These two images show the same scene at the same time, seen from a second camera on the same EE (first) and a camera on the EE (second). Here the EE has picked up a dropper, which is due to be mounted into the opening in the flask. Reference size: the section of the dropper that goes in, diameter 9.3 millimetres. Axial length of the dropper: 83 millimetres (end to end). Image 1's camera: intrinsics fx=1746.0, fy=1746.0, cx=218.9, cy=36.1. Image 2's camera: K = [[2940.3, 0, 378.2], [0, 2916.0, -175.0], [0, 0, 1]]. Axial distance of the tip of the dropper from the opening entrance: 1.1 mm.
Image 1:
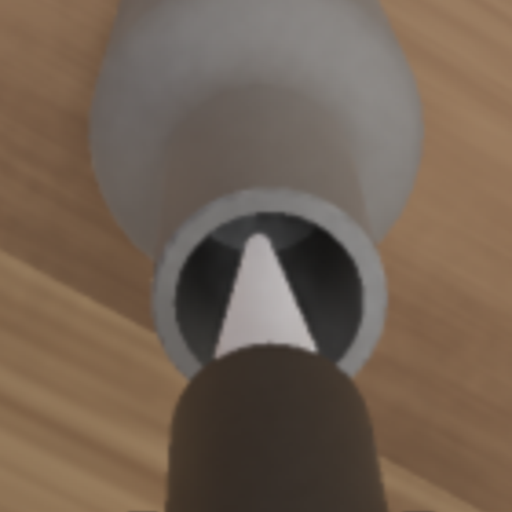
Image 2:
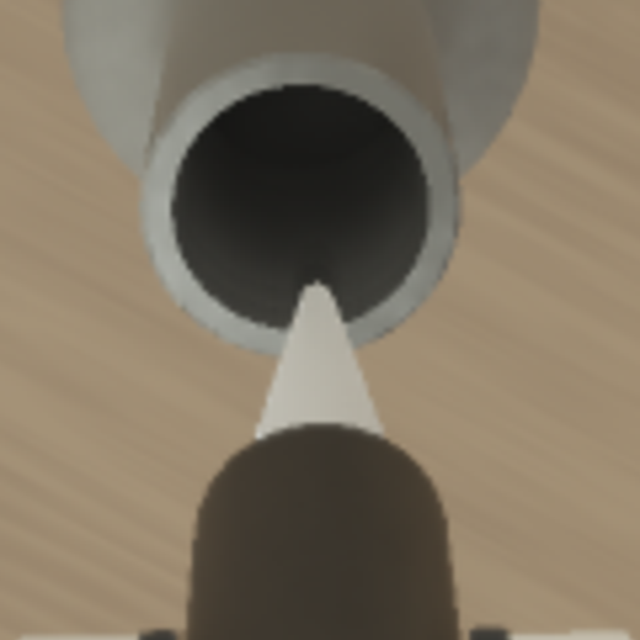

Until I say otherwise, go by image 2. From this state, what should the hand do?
Shift the dropper 5.4 mm towards the camera. Then push it straight in.
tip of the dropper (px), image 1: (258, 245)
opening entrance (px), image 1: (269, 302)
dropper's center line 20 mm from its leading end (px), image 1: (264, 338)
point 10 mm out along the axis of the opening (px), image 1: (272, 348)
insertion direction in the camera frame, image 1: [0.00, -0.21, 0.98]
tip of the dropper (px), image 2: (317, 298)
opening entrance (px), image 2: (300, 208)
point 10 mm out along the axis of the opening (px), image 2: (300, 260)
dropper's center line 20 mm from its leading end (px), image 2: (319, 419)
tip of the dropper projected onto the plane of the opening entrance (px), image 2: (316, 292)
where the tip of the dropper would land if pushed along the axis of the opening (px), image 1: (257, 241)
